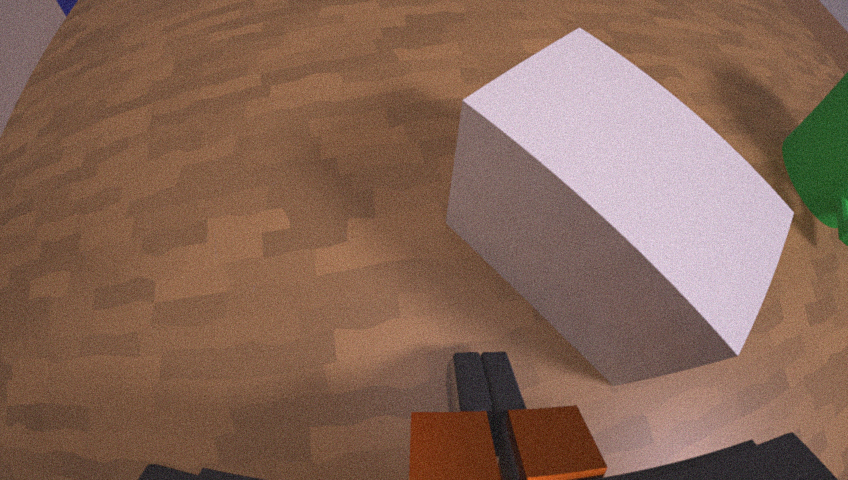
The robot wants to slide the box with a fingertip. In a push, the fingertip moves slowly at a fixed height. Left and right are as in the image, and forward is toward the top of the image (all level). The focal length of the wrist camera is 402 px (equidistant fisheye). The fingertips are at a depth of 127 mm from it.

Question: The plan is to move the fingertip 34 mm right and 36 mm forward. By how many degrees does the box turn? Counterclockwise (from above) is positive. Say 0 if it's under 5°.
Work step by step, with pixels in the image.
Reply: The push goes from (478, 375) to (563, 272).
In the image, it goes mostly up.
The center of mass is at (609, 216). Projected to the push's height, it's at (580, 249).
The push's line passes through the center of mass.
Pushing up, through the center of mass, slides it with almost no turn.
Answer: 0

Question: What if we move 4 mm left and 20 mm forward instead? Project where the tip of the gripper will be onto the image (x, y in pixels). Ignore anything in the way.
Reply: (463, 316)

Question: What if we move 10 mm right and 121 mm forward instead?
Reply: (485, 97)
